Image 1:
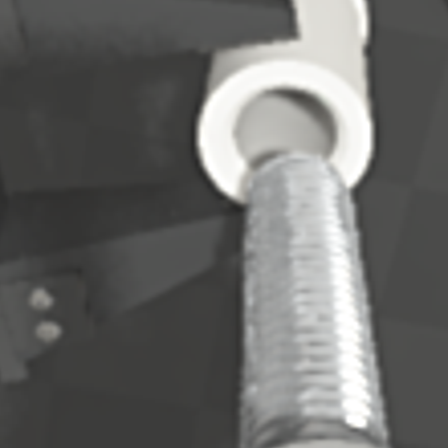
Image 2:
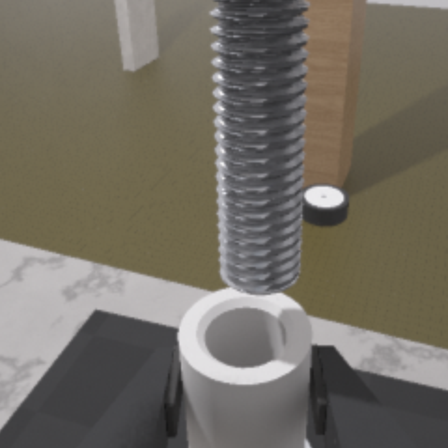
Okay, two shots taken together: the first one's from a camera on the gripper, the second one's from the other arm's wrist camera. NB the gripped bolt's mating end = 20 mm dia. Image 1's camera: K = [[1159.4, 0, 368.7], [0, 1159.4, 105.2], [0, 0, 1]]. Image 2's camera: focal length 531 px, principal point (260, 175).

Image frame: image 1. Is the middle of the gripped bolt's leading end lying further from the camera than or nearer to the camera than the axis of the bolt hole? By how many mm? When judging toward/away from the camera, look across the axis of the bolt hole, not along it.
3 mm further

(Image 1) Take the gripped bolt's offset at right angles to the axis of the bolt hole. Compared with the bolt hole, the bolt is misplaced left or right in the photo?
Right

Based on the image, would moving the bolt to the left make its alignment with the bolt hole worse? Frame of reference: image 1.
No

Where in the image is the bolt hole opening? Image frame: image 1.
(285, 139)

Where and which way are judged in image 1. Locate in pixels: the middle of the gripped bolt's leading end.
(297, 197)

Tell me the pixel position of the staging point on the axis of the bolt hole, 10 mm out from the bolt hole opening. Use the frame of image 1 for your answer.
(284, 163)

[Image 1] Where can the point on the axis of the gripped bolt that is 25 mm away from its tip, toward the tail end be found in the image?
(302, 270)

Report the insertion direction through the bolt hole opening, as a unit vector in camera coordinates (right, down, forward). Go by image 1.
[-0.04, -0.43, 0.90]

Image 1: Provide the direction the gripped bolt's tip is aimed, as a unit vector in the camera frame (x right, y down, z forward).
[-0.09, -0.43, 0.90]

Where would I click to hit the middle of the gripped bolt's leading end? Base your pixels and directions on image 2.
(260, 272)

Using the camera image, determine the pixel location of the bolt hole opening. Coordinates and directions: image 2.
(245, 329)

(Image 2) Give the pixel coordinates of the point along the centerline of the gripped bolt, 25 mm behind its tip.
(260, 181)

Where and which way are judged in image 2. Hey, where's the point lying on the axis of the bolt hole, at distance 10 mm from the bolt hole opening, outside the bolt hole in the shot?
(245, 299)

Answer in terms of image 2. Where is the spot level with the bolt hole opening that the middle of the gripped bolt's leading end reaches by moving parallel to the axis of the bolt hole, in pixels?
(260, 323)

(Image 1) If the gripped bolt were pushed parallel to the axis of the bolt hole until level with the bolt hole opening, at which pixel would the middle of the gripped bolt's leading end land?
(298, 155)

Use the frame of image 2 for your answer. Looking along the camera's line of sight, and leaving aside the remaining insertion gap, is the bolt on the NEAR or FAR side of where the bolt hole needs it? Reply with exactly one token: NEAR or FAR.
FAR
